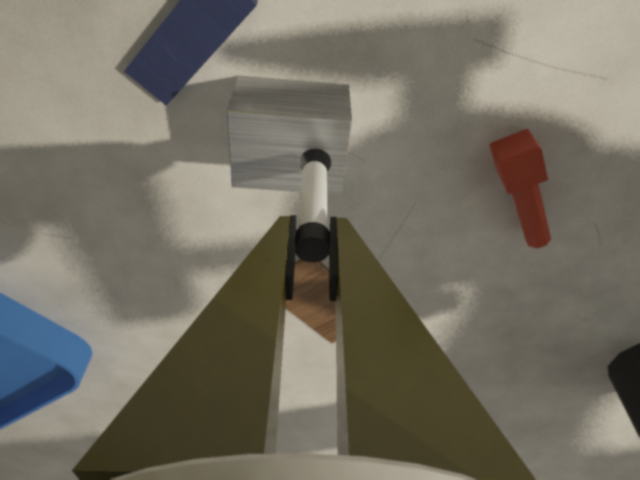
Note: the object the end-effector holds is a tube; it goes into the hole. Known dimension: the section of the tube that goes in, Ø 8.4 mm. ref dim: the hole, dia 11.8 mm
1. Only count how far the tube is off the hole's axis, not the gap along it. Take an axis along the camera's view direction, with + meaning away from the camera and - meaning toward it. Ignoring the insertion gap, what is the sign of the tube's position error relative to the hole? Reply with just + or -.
-

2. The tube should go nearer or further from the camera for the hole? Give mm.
Further, 1 mm.
